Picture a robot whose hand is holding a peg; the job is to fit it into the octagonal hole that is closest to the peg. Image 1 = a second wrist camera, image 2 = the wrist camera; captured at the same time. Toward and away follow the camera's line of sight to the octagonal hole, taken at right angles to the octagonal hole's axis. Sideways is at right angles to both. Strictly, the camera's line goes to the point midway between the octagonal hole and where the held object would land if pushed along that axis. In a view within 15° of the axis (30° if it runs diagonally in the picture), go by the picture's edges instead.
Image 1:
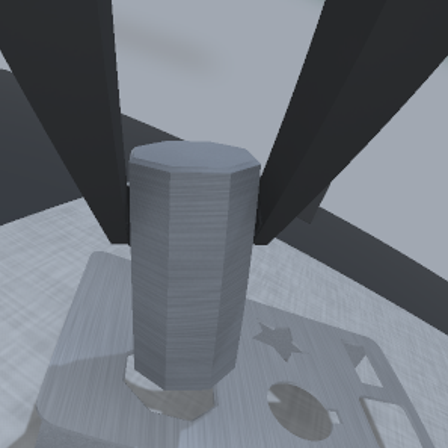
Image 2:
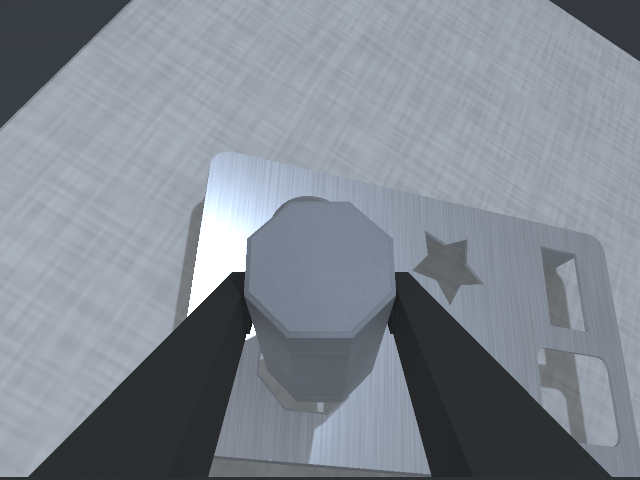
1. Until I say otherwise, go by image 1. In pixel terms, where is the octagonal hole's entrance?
(171, 379)
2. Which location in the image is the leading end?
(183, 357)
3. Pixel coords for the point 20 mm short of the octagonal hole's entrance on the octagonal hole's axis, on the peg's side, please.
(192, 341)
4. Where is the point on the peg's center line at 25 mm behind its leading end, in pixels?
(187, 300)
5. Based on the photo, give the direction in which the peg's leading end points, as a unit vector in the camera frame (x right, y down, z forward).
[0.00, 0.90, 0.44]
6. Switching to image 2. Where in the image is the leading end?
(320, 351)
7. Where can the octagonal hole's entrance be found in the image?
(309, 359)
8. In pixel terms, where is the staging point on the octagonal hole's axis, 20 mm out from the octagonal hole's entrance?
(328, 345)
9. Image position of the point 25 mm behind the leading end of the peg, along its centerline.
(320, 328)
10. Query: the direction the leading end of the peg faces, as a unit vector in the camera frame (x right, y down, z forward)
[0.00, 0.44, 0.90]
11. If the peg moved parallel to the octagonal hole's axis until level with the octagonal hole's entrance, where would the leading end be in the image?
(309, 359)
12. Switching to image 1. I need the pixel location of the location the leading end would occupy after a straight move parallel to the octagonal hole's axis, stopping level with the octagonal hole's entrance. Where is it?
(171, 379)
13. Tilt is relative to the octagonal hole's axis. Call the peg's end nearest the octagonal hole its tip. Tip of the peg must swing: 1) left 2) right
1
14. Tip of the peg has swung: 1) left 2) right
2
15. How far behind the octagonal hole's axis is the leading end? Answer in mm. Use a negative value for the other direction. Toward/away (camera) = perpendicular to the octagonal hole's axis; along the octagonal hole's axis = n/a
0.0
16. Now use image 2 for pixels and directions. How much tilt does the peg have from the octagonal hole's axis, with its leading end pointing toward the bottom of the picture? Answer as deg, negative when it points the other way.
1
